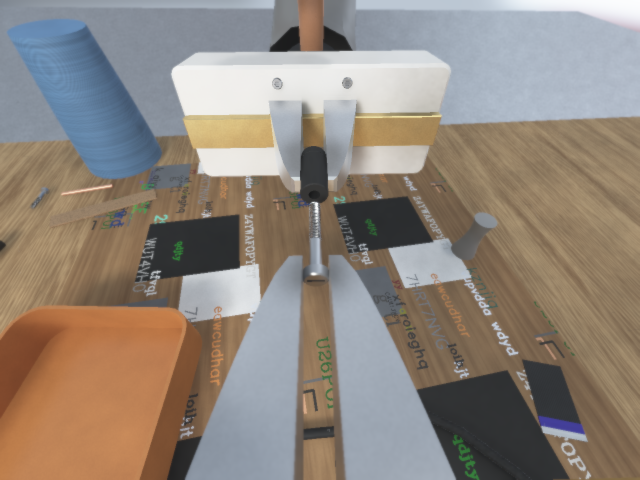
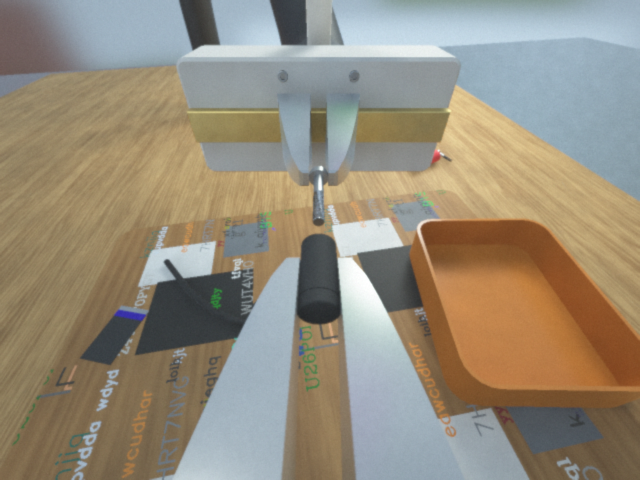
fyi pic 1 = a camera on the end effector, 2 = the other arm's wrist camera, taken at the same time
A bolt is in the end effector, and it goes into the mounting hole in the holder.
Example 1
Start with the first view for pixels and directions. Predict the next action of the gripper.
Move the bolt 2.6 mm away from the viewer. Then slide it straight in.
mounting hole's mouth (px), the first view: (314, 194)
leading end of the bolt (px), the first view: (314, 205)
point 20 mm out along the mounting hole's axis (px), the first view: (315, 236)
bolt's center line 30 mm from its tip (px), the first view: (316, 280)
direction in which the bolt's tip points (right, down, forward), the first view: [-0.02, -0.80, 0.60]
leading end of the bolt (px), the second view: (318, 222)
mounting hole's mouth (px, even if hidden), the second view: (318, 245)
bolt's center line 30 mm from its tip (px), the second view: (318, 174)
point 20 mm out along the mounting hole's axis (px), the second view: (318, 206)
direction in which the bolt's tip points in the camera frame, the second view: [0.00, 0.70, -0.72]
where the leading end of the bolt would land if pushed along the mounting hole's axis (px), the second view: (318, 239)
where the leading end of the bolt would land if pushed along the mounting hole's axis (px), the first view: (314, 189)
